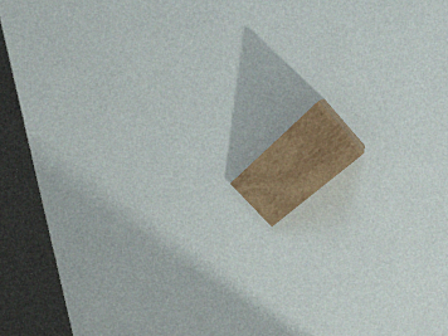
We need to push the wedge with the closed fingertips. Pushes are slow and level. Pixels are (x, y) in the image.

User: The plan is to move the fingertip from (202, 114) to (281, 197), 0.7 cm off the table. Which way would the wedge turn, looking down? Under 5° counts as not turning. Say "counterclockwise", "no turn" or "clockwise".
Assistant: counterclockwise
